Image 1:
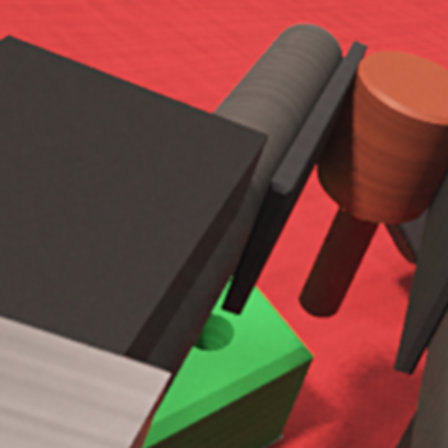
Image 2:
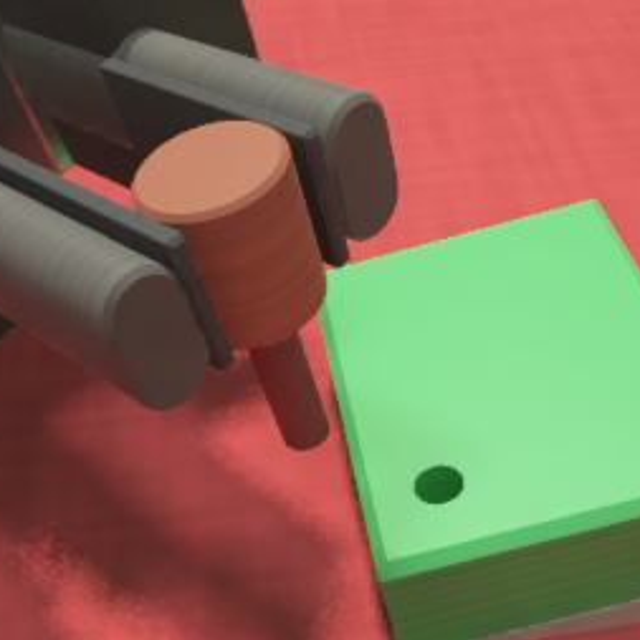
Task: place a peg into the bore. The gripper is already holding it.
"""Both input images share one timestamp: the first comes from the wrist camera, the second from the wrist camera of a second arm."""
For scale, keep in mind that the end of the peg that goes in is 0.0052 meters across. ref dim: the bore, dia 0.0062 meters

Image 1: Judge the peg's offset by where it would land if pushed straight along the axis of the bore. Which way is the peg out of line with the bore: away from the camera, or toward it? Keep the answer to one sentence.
It is out of line toward the camera.
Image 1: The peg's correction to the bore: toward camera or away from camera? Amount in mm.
Away from camera, 6.5 mm.
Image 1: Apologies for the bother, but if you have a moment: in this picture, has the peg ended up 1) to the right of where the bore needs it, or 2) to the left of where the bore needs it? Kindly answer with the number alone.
1
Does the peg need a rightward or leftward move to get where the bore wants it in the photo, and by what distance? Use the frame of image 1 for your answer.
Leftward, 11.5 mm
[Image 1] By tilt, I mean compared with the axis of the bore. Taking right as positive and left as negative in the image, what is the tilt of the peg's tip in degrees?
-2°
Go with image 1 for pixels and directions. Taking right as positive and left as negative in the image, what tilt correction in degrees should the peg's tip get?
2°
